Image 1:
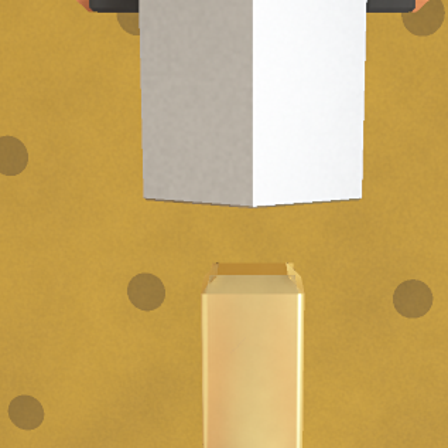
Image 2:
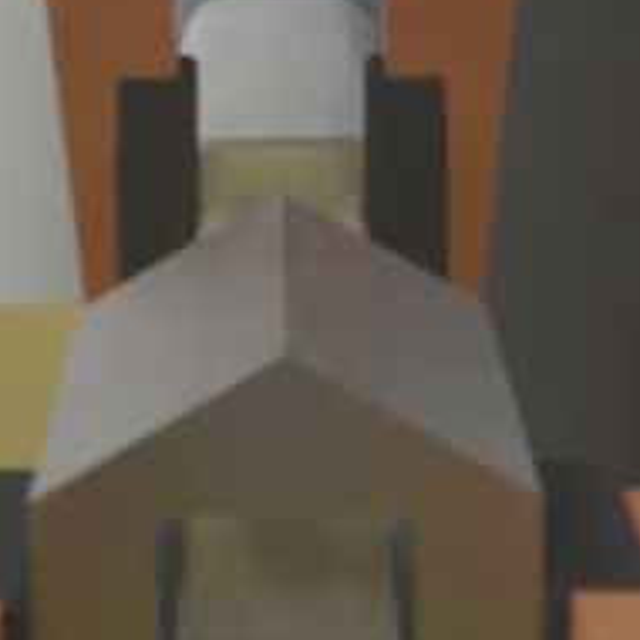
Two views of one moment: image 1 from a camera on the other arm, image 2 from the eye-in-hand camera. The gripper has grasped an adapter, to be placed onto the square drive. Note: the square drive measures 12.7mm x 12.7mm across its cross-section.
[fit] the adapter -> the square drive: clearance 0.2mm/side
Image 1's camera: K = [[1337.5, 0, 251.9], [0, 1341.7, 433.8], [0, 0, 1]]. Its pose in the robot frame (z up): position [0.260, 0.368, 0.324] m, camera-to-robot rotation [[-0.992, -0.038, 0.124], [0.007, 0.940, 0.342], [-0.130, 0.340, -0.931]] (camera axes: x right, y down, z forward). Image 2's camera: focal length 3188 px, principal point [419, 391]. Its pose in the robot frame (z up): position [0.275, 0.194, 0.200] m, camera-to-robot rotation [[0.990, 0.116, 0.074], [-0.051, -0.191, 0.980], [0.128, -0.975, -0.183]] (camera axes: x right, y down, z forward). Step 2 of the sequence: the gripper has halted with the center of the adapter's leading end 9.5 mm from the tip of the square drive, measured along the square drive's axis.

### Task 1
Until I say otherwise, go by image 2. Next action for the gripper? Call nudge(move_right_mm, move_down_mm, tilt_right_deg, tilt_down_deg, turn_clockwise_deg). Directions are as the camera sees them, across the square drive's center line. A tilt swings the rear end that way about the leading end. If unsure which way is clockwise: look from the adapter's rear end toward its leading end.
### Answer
nudge(0.0, 0.0, 0, 0, 0)
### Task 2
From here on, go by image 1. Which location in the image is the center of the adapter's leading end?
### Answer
[252, 192]
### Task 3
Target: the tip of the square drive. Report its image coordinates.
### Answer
[252, 268]
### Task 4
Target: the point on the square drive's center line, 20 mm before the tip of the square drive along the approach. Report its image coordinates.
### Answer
[252, 105]
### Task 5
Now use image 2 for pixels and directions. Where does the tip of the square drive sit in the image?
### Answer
[284, 383]
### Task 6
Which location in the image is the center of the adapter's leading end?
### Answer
[285, 418]
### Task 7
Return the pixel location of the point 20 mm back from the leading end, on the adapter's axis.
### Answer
[286, 503]
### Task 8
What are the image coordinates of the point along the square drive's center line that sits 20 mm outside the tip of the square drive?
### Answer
[285, 460]
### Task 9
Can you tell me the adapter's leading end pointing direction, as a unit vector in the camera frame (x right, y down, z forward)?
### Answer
[-0.04, -0.24, 0.97]
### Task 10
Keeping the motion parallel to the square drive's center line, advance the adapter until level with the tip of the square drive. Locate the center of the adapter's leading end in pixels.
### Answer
[284, 383]
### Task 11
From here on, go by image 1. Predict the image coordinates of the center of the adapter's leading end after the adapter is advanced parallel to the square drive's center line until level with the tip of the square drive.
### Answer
[252, 268]
